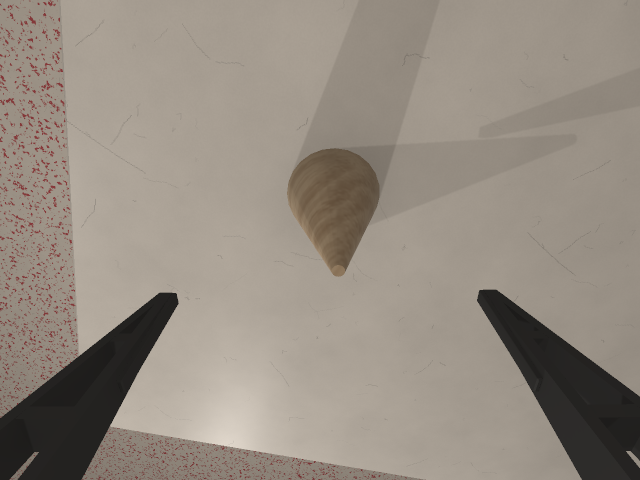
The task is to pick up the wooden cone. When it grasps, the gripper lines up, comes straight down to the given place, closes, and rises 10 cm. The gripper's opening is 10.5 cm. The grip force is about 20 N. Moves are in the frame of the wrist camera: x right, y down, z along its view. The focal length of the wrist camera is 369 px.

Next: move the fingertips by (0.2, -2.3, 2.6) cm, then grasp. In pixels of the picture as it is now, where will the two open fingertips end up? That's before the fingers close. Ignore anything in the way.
(206, 232) and (455, 229)

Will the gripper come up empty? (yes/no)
yes

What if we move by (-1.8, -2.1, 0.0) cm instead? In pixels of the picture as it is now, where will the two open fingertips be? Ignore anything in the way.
(128, 238) and (427, 234)

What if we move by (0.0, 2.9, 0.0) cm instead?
(178, 378) and (477, 377)
